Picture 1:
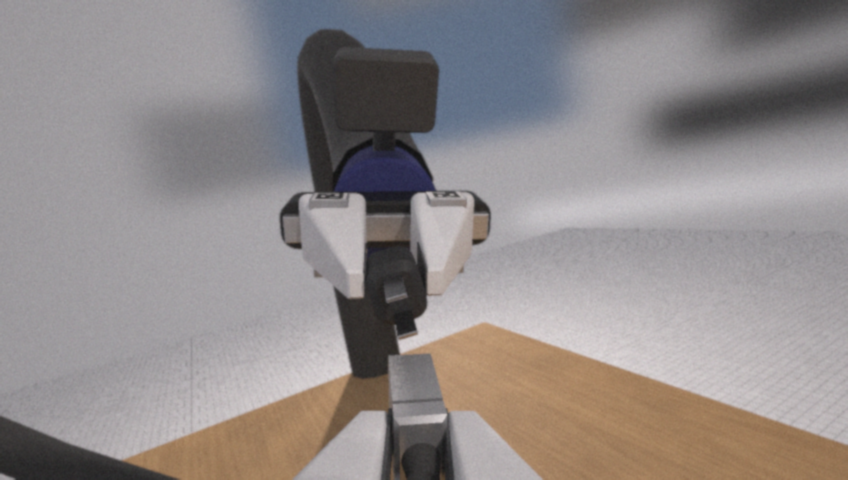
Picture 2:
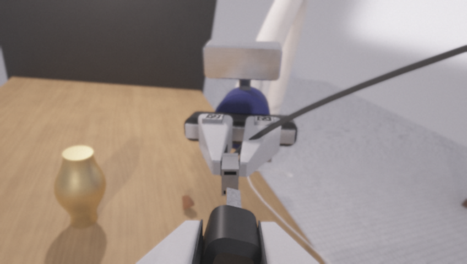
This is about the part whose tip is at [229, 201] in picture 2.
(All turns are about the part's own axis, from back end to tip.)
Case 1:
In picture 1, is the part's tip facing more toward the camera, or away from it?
toward
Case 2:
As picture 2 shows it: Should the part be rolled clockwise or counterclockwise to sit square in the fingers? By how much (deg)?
counterclockwise, 15 degrees
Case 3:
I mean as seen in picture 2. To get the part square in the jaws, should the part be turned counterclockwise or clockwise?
counterclockwise
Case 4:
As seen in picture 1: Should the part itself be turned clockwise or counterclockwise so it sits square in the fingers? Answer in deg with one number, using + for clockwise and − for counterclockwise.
15
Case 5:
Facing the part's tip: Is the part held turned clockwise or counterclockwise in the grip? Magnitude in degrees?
counterclockwise, 15 degrees
